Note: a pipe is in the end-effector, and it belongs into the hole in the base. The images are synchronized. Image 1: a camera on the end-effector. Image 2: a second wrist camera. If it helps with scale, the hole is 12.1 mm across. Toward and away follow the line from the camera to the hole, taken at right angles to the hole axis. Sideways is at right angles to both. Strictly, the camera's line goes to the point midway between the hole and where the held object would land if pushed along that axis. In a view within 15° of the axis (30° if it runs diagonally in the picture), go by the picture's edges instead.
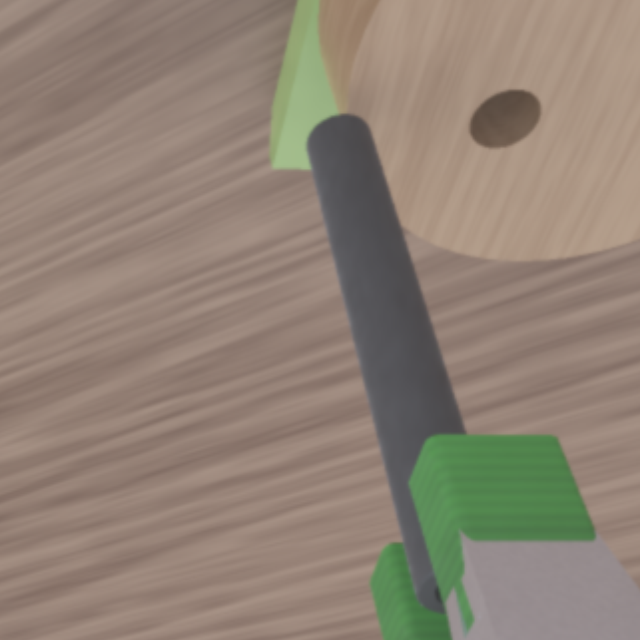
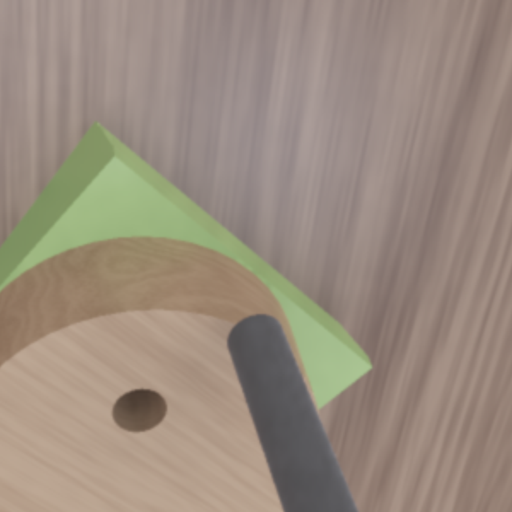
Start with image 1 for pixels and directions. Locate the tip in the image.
(338, 141)

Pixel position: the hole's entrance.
(505, 119)

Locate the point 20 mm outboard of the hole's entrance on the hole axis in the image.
(539, 189)

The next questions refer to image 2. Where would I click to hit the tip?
(254, 338)

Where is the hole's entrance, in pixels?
(139, 411)

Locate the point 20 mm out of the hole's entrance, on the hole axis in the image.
(149, 471)

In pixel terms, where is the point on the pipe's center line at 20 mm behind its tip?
(278, 400)

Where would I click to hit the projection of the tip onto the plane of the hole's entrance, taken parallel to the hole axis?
(247, 313)

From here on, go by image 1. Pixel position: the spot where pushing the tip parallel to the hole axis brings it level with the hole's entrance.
(329, 113)

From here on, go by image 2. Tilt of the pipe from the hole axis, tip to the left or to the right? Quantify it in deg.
Left, 2 deg

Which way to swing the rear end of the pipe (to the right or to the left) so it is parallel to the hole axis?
Left

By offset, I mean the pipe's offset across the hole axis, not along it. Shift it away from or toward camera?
Away

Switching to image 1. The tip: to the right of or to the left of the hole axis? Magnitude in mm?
Left, 26 mm

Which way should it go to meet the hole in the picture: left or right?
Right
